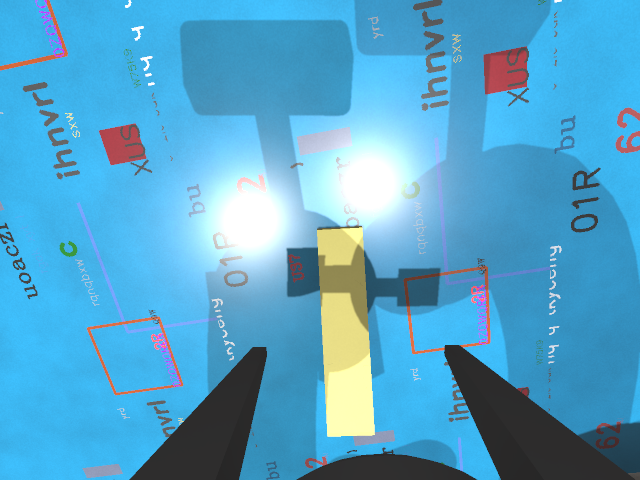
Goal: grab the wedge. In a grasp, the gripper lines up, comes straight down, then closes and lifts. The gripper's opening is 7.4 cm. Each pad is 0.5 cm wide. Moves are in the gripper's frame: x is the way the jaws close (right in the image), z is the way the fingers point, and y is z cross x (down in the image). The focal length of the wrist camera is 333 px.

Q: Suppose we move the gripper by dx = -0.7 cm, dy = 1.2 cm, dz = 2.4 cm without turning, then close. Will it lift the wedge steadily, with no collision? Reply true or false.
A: true
